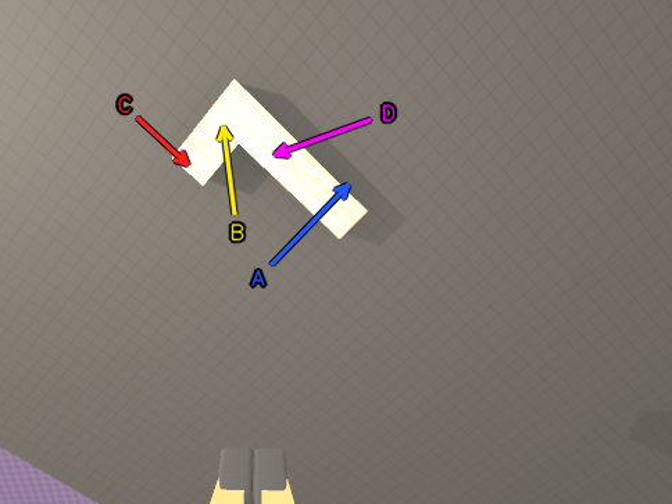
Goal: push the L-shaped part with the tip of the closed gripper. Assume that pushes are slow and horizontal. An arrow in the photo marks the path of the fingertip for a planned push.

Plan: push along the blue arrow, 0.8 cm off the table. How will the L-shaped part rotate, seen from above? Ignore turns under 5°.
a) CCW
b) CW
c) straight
a
